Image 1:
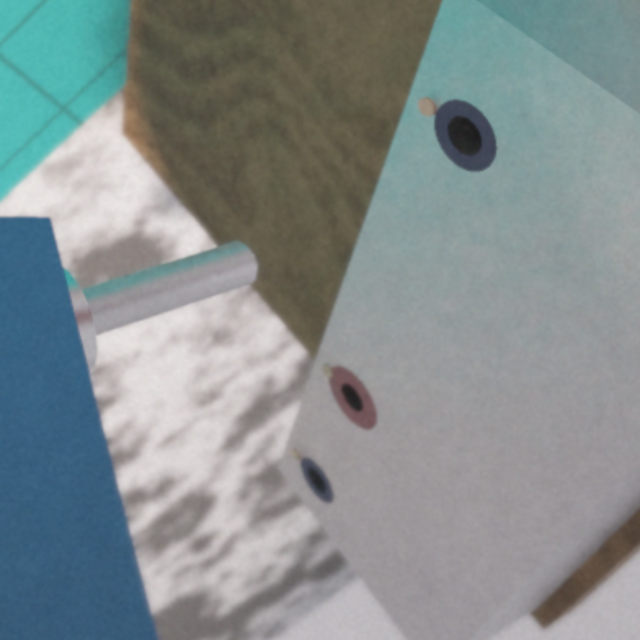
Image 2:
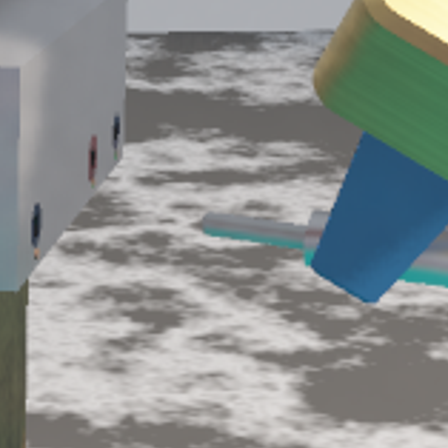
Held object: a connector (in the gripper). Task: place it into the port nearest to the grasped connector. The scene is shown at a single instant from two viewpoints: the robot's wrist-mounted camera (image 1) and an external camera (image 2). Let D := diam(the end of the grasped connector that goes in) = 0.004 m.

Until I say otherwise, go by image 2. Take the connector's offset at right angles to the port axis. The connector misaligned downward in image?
No
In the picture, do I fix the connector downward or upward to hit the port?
Fix it downward in the picture.
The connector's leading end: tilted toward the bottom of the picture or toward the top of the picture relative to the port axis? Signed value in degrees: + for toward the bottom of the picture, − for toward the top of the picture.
-4
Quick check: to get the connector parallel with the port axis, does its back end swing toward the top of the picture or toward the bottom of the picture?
up
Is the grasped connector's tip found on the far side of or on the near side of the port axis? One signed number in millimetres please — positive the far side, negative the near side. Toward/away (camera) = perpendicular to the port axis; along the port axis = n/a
-0.7
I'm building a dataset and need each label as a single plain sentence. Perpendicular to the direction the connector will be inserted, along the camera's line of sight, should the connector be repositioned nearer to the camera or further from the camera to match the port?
It should be repositioned further from the camera.
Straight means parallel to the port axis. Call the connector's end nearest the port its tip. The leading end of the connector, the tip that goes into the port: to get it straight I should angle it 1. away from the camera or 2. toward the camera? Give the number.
2
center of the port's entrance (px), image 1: (464, 135)
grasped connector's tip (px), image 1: (247, 261)
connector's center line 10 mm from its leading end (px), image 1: (151, 292)
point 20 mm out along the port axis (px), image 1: (302, 209)
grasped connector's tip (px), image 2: (203, 222)
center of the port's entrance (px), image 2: (36, 225)
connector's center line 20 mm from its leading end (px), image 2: (322, 240)
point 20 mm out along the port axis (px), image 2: (155, 234)
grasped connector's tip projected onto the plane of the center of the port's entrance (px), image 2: (36, 210)
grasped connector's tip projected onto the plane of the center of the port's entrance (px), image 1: (483, 151)
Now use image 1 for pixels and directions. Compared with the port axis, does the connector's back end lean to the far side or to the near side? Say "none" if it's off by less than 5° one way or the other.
near side
